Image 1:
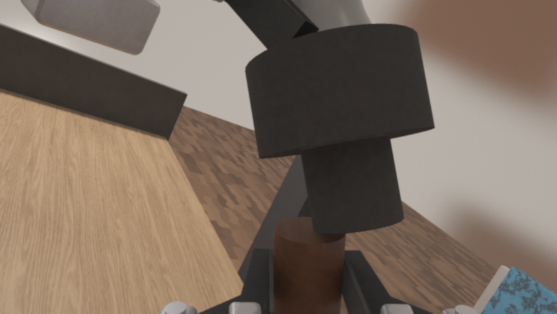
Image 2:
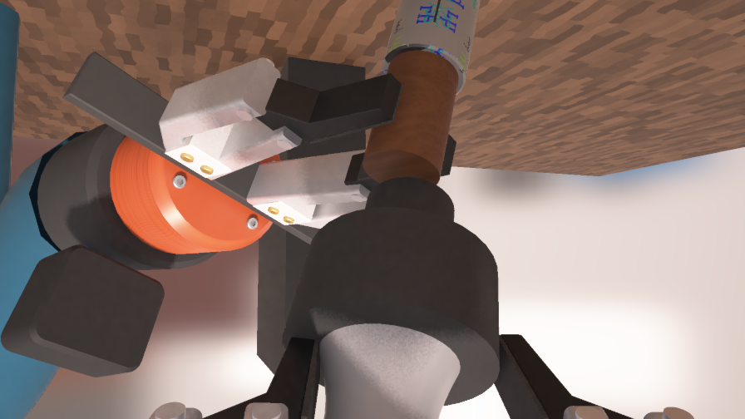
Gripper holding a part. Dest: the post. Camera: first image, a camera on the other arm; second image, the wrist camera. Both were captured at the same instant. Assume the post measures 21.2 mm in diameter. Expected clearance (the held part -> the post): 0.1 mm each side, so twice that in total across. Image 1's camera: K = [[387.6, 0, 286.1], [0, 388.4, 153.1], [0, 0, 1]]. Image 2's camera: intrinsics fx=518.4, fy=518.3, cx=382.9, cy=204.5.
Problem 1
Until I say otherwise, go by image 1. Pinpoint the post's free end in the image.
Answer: [309, 229]

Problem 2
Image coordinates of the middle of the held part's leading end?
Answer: [358, 224]

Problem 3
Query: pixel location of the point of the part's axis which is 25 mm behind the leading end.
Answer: [342, 136]

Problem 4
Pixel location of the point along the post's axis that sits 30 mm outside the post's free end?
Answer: [315, 127]

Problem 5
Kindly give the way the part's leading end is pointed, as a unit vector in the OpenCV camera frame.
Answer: [0.16, 0.99, -0.05]

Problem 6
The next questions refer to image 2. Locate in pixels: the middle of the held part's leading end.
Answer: [410, 208]

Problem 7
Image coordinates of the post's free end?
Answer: [400, 171]

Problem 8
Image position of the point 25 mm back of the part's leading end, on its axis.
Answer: [400, 279]

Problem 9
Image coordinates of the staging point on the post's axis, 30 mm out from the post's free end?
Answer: [376, 276]

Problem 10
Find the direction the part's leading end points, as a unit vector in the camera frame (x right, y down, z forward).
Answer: [0.14, -0.72, 0.68]

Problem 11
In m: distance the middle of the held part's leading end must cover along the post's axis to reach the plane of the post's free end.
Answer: 0.0039 m

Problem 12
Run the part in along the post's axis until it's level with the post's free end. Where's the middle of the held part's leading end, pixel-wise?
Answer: [412, 197]

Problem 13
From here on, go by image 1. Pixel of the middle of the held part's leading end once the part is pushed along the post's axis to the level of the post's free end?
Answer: [357, 237]

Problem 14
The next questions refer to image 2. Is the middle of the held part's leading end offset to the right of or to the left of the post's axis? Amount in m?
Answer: right, 0.0047 m

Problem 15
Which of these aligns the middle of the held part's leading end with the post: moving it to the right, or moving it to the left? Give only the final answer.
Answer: left

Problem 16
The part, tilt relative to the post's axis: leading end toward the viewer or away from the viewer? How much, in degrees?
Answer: away, 17.4 deg

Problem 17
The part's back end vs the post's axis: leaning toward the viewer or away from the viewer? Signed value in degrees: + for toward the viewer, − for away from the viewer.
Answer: 17.4

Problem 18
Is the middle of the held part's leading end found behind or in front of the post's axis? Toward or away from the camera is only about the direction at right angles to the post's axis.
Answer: behind

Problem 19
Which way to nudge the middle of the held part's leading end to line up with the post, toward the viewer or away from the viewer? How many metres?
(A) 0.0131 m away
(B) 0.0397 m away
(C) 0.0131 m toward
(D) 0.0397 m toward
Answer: C

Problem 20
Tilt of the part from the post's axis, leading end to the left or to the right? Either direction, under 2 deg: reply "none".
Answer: left
